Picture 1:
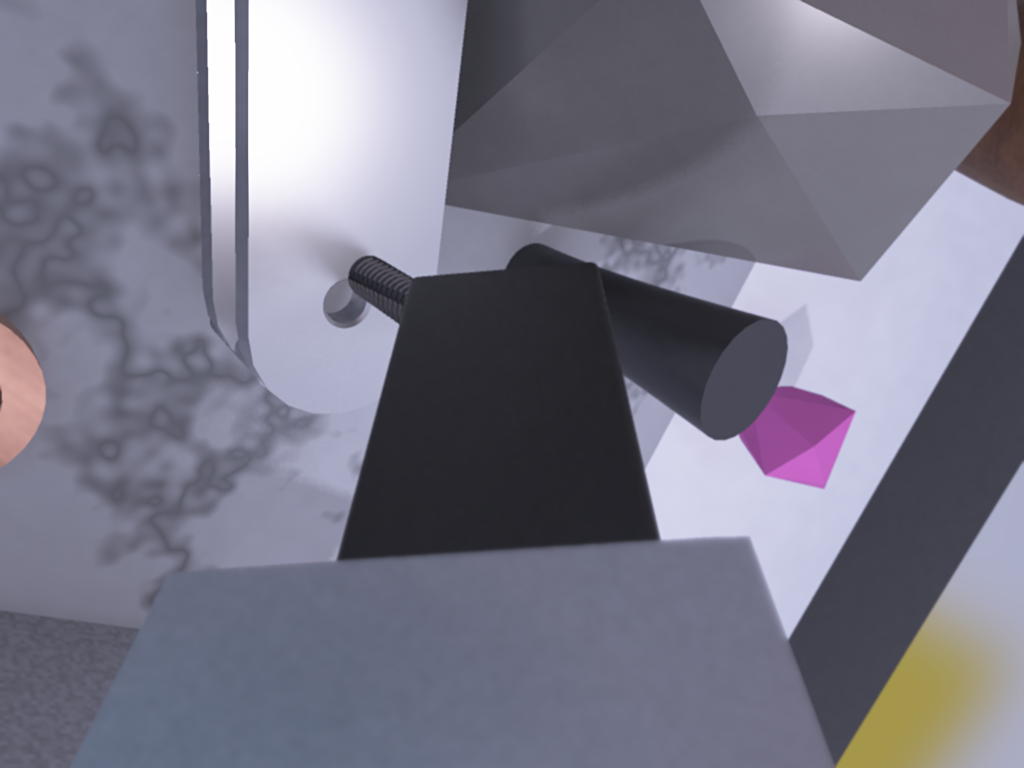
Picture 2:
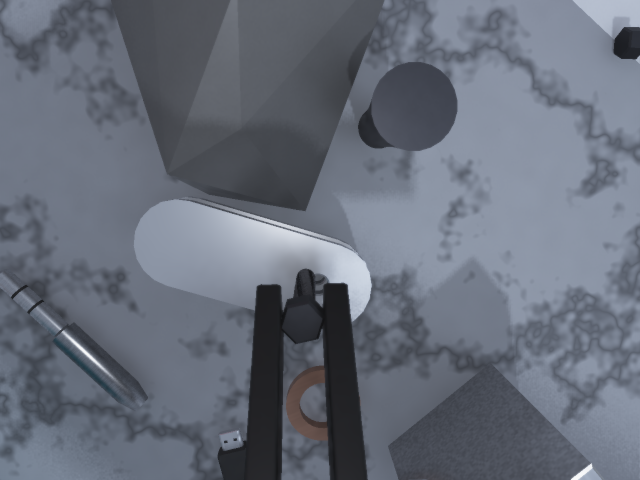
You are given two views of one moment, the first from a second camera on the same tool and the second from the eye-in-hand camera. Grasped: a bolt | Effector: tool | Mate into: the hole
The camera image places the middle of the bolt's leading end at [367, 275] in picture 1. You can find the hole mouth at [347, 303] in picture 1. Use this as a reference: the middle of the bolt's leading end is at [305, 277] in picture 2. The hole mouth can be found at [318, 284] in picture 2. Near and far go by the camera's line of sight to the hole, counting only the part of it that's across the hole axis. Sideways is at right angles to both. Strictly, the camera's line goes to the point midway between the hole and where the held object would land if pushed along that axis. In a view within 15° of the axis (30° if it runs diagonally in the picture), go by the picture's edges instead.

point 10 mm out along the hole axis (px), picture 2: [319, 292]
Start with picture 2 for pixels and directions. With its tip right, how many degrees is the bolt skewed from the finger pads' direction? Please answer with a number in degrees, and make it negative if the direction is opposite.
2
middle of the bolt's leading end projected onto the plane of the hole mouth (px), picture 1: [360, 271]
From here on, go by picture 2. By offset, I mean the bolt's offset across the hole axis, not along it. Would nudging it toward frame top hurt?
Yes
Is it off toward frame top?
Yes
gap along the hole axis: 2 mm
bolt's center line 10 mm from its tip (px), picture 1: [401, 297]
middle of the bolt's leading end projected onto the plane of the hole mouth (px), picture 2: [305, 276]
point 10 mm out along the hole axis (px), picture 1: [382, 328]
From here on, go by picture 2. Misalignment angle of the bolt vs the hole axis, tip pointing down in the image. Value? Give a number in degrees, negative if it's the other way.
-1
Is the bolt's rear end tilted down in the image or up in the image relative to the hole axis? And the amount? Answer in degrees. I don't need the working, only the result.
down, 1 degree
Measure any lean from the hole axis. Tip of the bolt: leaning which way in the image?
Right
